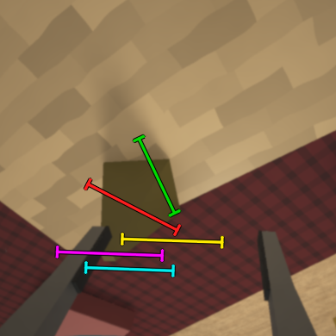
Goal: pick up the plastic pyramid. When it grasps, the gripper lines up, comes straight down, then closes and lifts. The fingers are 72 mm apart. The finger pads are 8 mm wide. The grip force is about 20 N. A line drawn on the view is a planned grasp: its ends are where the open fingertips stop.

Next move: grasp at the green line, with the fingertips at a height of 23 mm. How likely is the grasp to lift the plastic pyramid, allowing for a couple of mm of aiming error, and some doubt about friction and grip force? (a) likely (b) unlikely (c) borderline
b
